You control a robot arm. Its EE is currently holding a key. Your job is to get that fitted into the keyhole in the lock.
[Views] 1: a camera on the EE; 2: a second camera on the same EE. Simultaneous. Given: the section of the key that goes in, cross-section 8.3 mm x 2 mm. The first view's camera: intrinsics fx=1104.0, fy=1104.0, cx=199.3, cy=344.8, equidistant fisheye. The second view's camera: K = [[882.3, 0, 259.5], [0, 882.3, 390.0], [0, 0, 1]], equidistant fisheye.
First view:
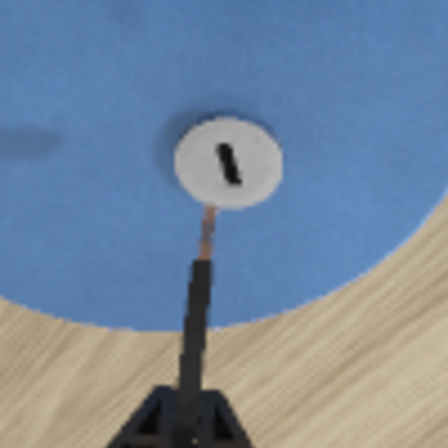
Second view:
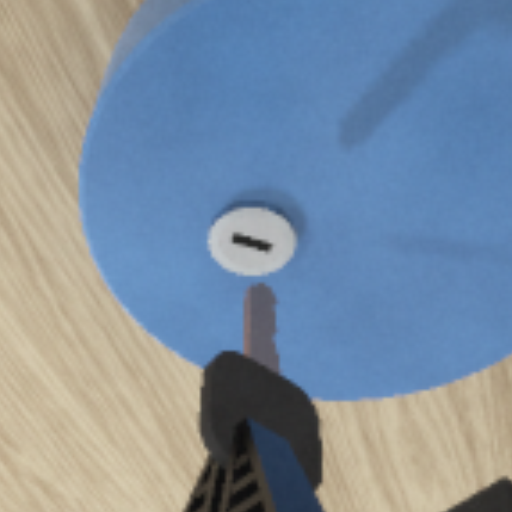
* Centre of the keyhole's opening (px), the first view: (228, 165)
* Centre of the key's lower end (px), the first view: (210, 210)
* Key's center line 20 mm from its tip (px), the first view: (200, 292)
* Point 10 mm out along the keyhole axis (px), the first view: (225, 199)
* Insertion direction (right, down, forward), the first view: [0.07, -0.69, 0.72]
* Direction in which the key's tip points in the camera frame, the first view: [0.07, -0.69, 0.72]
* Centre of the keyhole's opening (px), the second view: (251, 242)
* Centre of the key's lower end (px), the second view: (264, 288)
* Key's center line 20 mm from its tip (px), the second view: (263, 359)
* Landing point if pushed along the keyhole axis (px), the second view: (264, 239)
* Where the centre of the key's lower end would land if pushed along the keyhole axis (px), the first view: (216, 156)
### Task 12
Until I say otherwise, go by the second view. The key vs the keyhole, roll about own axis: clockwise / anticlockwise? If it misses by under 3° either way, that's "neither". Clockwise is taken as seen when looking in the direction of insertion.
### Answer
Clockwise
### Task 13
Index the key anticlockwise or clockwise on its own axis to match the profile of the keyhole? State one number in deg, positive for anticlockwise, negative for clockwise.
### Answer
19
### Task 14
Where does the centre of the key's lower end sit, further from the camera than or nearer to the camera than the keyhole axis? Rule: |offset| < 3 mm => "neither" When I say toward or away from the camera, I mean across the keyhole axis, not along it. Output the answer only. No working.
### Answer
neither
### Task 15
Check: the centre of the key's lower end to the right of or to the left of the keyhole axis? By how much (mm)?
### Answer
Right, 2.6 mm
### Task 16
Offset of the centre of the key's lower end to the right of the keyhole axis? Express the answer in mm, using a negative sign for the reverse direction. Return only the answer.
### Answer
2.6
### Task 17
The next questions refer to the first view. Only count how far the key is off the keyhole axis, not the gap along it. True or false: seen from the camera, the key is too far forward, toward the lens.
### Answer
True
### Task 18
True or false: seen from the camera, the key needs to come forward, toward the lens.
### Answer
False
